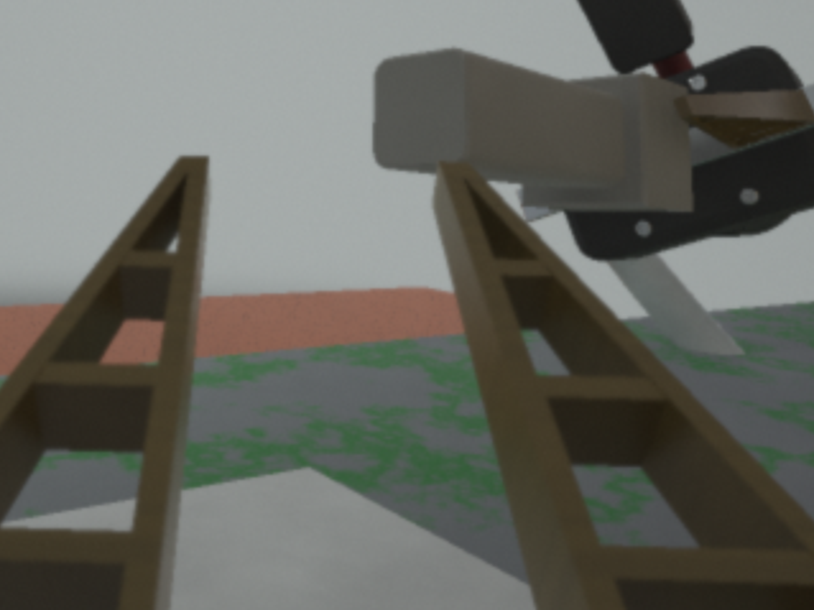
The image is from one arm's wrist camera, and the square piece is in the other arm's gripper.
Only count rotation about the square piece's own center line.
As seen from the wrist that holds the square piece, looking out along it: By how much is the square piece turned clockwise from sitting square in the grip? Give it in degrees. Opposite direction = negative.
-19.2

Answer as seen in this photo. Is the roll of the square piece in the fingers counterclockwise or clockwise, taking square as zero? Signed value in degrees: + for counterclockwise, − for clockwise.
-19.2

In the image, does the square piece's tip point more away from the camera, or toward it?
toward

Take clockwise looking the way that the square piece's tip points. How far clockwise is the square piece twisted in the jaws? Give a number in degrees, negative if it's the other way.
-19.2
